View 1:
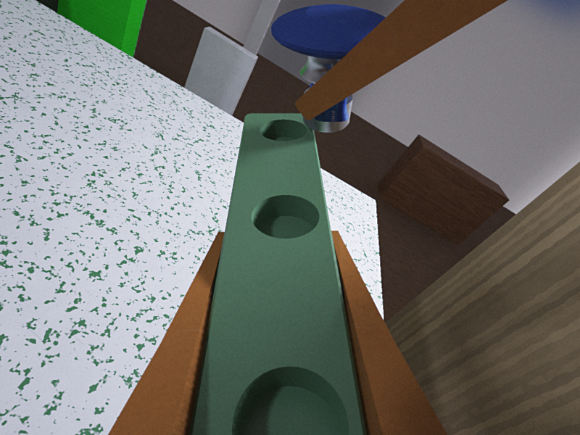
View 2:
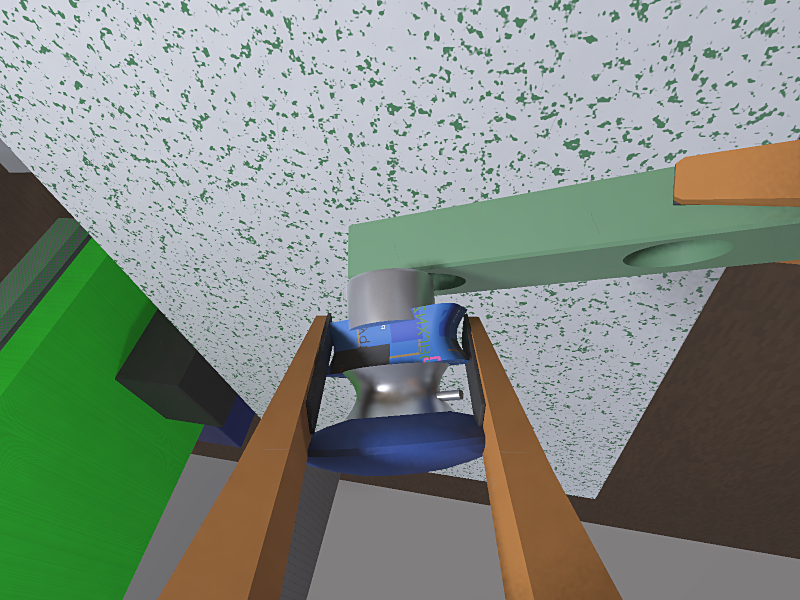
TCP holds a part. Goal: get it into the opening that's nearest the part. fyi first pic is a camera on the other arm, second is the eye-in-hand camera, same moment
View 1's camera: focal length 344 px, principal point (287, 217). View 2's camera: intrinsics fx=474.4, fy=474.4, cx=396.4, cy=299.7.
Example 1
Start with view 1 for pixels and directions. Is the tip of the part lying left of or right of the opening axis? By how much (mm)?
22.8 mm right
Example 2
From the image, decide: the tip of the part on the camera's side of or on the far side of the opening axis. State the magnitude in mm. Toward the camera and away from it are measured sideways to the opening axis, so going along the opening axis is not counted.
4.4 mm to the far side
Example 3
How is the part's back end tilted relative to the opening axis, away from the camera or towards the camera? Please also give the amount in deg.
5° towards
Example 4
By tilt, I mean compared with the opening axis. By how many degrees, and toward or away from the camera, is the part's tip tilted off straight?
5 degrees, away from the camera.
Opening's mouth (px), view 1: (283, 129)
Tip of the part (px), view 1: (325, 120)
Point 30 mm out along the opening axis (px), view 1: (283, 72)
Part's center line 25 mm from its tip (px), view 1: (330, 74)
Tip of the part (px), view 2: (389, 280)
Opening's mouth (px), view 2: (426, 282)
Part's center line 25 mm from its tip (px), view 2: (396, 366)
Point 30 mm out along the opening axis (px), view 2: (428, 373)
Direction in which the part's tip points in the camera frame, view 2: [-0.08, -0.97, 0.23]
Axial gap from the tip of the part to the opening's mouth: 3.9 mm
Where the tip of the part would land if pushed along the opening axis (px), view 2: (389, 267)
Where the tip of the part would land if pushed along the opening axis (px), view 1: (325, 127)
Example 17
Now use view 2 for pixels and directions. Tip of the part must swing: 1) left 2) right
2
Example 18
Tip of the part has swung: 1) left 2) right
1
